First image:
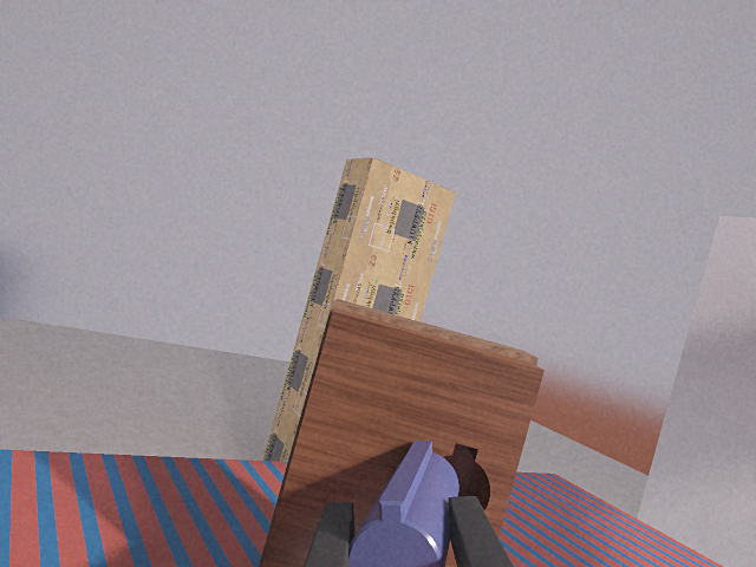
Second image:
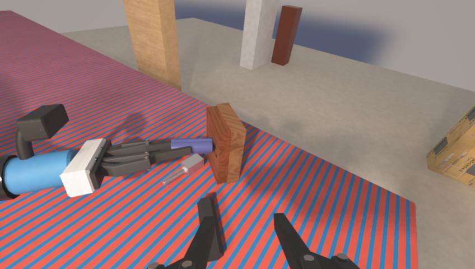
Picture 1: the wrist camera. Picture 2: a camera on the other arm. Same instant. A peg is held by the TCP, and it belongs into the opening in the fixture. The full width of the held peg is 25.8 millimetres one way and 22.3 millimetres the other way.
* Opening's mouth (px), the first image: (454, 491)
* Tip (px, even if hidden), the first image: (425, 484)
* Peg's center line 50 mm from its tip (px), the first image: (403, 544)
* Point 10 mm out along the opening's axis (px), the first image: (458, 502)
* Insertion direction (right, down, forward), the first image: [0.00, 0.01, 1.00]
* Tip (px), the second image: (212, 146)
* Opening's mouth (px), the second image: (215, 150)
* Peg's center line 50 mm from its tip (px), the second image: (180, 147)
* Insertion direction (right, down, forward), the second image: [0.93, -0.16, 0.34]
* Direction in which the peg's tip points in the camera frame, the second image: [0.98, -0.03, 0.20]
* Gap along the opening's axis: 2.2 mm
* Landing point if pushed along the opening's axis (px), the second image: (213, 146)
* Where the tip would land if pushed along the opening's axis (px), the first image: (425, 482)
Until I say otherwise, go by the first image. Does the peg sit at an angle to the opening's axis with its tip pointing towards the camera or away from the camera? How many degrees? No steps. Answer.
Away, 6°
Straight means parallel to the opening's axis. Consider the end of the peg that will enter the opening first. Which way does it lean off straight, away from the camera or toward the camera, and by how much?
Away from the camera, 6°
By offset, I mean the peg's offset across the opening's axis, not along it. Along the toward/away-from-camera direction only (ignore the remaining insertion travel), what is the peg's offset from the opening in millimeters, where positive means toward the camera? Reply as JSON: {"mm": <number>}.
{"mm": 5.6}
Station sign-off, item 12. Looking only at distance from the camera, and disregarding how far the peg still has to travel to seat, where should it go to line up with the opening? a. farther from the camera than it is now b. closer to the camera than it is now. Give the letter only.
a
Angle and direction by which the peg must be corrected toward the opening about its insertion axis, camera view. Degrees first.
18° clockwise
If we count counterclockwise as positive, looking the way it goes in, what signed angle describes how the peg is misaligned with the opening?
18°
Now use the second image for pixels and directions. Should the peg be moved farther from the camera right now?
No
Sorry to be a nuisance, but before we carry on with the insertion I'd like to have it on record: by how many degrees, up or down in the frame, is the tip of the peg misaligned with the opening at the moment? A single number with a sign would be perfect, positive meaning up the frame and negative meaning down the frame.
-8°
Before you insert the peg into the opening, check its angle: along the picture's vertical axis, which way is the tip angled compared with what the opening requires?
Down
